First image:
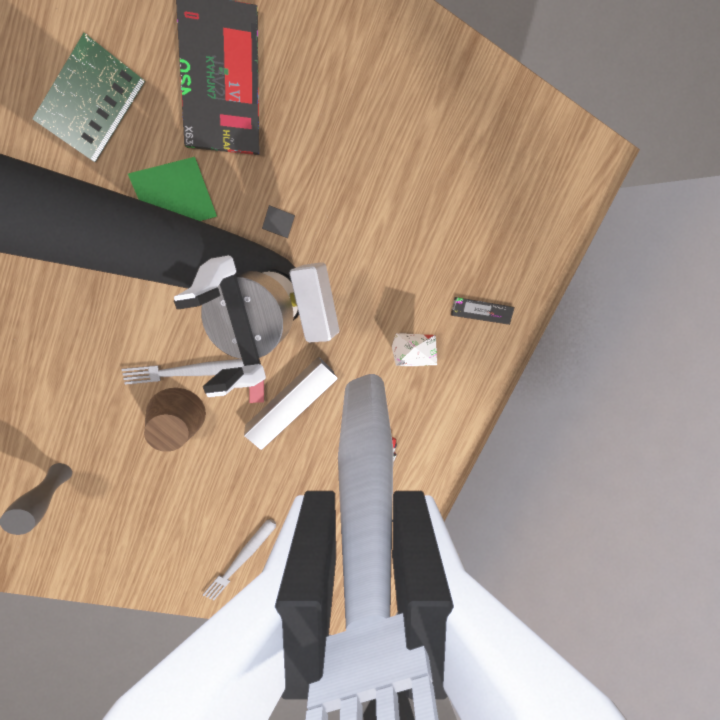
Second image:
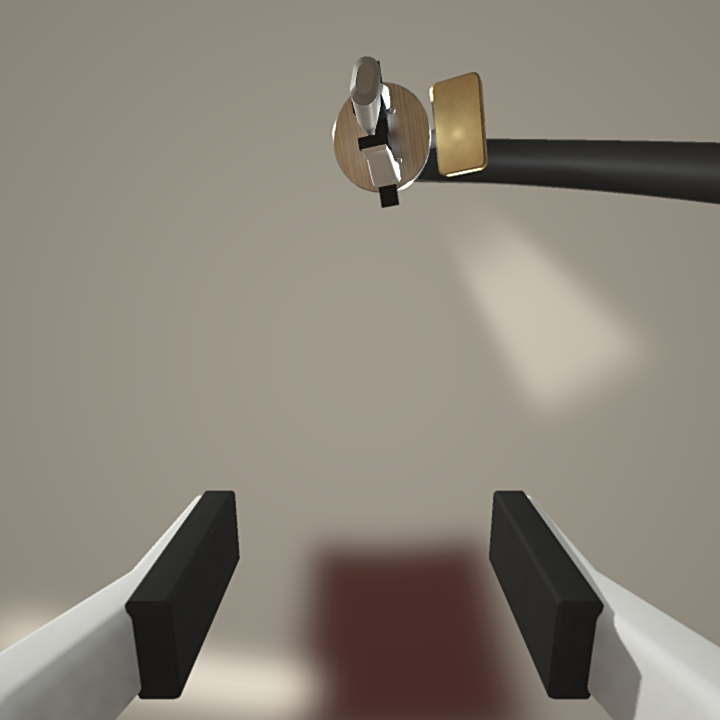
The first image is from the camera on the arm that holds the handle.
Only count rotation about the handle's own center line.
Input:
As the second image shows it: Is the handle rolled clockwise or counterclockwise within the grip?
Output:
Clockwise
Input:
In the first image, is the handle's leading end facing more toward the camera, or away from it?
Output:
Away
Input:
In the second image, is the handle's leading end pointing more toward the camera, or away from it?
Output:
Toward
